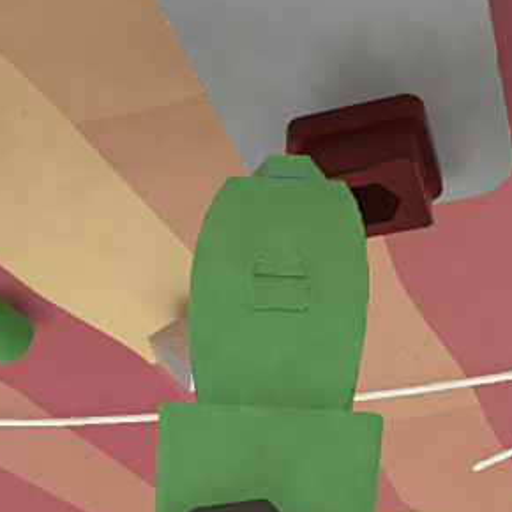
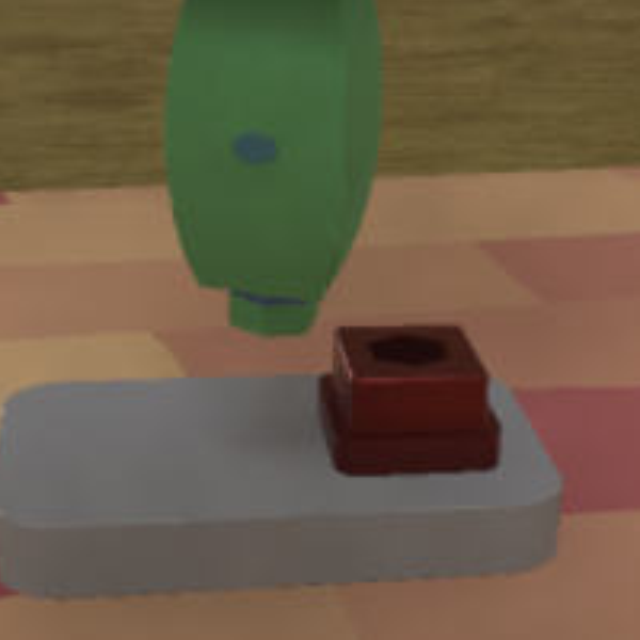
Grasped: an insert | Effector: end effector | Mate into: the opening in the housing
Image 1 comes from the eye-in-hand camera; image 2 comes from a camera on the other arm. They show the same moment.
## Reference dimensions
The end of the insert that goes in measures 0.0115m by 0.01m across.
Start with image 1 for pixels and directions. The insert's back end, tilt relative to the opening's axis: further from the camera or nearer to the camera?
further
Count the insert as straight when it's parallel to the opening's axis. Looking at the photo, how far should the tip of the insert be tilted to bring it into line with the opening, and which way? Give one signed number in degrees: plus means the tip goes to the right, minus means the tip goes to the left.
-2°
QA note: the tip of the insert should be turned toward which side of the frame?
Left
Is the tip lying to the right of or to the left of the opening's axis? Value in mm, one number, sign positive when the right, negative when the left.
-12
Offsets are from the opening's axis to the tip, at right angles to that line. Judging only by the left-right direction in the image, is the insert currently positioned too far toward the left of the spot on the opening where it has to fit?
Yes
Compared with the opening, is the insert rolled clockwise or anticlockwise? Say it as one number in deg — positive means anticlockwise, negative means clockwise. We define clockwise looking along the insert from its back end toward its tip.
-19
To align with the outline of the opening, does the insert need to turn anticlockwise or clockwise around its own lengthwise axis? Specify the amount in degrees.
anticlockwise, 19°
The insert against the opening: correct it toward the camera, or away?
away
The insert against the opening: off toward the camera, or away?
toward the camera
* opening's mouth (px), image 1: [367, 205]
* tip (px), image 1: [288, 175]
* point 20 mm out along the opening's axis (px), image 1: [370, 305]
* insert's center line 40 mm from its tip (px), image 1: [272, 425]
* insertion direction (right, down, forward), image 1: [0.03, -0.83, 0.55]
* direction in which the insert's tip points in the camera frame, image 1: [0.05, -0.86, 0.51]
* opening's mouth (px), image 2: [408, 350]
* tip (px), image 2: [273, 321]
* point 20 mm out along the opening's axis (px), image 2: [413, 200]
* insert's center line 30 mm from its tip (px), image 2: [279, 74]
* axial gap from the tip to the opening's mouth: 7 mm
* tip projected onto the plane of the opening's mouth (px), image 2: [274, 375]
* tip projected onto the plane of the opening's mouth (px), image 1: [289, 140]
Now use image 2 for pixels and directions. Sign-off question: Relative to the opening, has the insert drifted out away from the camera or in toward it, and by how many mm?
In toward the camera, 10 mm
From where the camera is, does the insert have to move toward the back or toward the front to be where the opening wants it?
back
